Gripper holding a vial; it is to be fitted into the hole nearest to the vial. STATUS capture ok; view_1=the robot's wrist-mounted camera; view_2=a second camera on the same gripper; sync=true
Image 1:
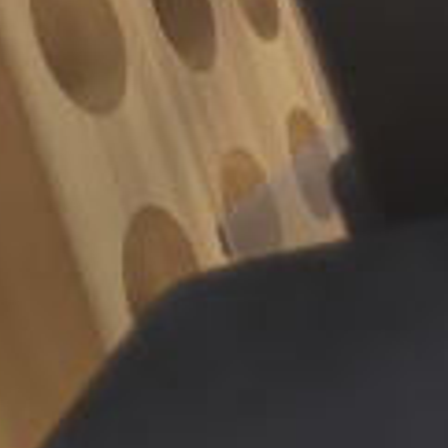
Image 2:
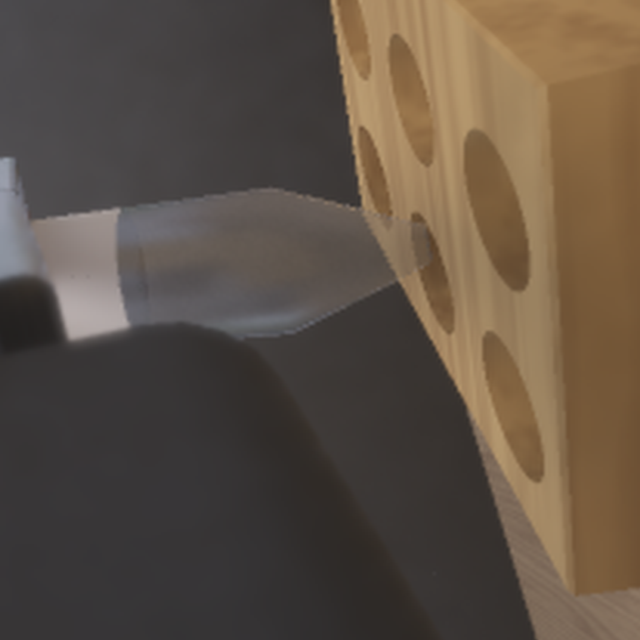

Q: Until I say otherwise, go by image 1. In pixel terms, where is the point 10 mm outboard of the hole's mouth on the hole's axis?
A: (246, 266)
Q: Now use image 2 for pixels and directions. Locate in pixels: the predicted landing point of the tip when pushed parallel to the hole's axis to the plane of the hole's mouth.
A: (494, 230)
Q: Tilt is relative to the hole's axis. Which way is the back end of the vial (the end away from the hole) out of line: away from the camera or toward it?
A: Away from the camera
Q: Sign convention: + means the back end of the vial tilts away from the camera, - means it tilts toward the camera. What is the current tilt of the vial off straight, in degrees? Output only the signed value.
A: +8
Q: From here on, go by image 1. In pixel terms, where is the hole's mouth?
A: (168, 290)
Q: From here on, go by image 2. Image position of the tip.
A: (427, 243)
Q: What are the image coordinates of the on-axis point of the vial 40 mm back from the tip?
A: (124, 277)
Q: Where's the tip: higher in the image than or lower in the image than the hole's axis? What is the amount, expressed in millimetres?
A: lower, 2.5 mm
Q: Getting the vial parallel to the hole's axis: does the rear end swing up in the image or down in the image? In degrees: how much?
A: down, 6°
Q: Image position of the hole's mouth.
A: (494, 209)
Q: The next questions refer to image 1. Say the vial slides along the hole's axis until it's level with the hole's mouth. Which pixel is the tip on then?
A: (161, 260)
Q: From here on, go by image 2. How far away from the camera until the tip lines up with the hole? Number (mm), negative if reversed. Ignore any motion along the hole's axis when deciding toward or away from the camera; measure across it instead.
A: -2.8
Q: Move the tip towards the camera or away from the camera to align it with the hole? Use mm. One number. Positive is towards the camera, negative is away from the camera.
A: 2.8
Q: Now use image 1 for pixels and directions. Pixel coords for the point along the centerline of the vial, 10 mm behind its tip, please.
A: (304, 213)
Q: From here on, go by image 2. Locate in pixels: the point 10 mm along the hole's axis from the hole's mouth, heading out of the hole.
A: (410, 227)
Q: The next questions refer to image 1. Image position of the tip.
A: (224, 241)
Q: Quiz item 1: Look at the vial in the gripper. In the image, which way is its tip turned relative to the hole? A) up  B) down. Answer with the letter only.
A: B
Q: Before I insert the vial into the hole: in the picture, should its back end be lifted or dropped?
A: Dropped
